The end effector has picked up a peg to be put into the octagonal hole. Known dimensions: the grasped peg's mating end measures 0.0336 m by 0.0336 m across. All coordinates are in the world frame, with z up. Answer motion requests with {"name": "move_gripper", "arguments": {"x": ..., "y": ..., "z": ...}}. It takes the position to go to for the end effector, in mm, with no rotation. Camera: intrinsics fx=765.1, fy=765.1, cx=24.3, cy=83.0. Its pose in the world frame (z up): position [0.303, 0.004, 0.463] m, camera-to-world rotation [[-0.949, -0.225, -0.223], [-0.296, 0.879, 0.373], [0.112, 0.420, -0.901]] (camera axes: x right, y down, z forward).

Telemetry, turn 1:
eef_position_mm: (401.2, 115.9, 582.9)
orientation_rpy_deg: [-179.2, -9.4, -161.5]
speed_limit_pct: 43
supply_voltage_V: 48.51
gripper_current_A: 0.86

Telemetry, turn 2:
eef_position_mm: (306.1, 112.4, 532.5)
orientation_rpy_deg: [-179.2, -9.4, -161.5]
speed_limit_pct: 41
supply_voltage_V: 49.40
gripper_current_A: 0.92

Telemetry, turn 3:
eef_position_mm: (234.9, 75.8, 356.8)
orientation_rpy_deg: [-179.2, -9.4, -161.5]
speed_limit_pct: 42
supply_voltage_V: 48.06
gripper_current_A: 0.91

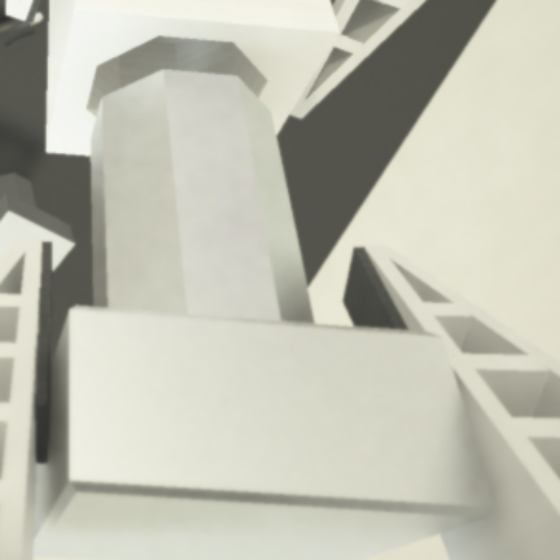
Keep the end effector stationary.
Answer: {"name": "move_gripper", "arguments": {"x": 234.9, "y": 75.8, "z": 356.8}}
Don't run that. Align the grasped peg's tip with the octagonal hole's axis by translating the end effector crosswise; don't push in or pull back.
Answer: {"name": "move_gripper", "arguments": {"x": 234.8, "y": 76.1, "z": 356.6}}
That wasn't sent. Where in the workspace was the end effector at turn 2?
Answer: (306.1, 112.4, 532.5)
